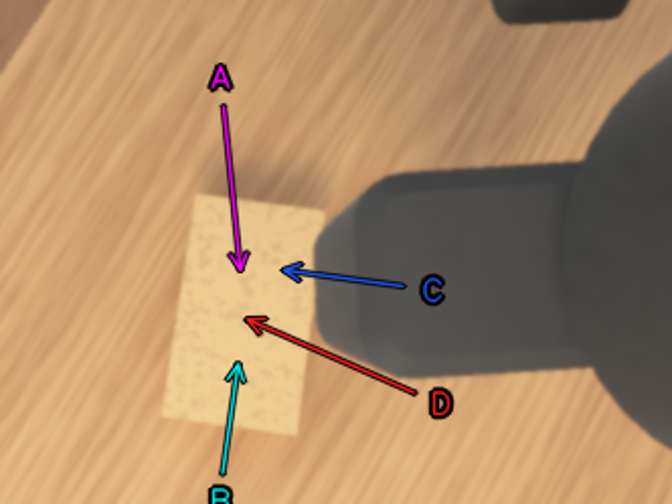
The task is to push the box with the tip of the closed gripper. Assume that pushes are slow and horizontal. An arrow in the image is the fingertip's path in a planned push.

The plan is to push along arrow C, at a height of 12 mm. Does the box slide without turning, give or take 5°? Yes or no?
No
